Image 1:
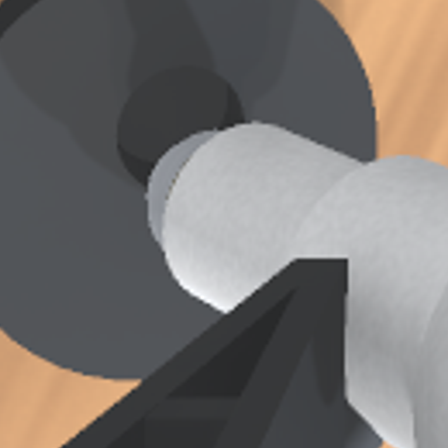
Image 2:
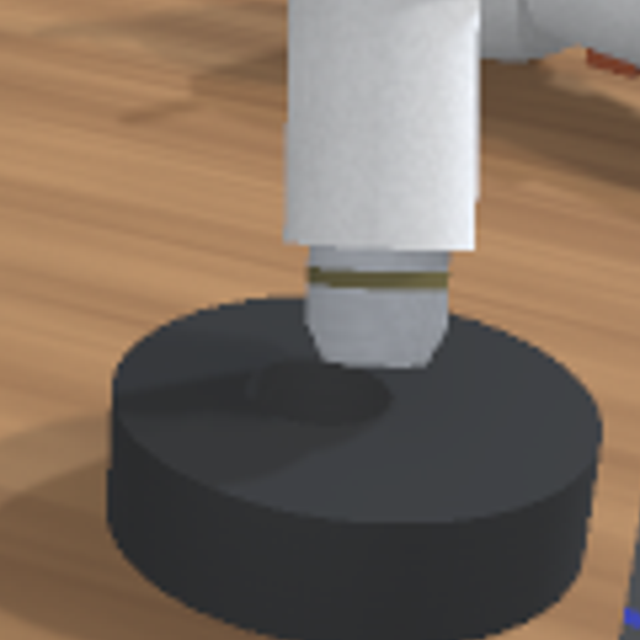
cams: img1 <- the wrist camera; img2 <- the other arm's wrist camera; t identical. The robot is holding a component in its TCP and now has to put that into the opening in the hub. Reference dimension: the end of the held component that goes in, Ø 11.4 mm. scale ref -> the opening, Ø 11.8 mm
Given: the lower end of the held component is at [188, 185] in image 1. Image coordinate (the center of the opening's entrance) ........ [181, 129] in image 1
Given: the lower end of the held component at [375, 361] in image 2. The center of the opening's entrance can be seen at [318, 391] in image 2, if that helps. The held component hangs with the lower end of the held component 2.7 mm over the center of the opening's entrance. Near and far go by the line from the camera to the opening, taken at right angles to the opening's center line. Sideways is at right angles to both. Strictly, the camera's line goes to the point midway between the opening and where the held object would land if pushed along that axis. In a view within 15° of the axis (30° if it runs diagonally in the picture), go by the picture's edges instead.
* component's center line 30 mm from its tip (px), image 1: [375, 277]
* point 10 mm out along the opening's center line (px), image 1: [197, 162]
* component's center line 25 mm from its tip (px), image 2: [383, 48]
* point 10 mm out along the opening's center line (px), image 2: [327, 278]
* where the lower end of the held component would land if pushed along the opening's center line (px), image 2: [372, 392]
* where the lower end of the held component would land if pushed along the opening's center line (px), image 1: [184, 176]

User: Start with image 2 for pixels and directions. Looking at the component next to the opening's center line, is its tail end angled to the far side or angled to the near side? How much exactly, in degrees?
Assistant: far side, 21°

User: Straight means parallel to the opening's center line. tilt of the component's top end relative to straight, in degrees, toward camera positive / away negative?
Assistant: -21°

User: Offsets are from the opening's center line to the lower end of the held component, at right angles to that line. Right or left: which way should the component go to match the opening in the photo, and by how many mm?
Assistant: Left, 4.3 mm

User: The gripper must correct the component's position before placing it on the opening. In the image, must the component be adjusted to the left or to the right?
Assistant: To the left

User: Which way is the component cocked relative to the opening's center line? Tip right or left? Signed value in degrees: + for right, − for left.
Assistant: 3

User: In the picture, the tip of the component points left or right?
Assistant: right

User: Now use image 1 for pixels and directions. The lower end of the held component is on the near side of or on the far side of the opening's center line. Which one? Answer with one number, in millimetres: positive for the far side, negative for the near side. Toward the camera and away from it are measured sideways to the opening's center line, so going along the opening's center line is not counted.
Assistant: 4.2

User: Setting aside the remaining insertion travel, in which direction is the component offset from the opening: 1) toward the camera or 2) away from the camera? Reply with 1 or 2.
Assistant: 2
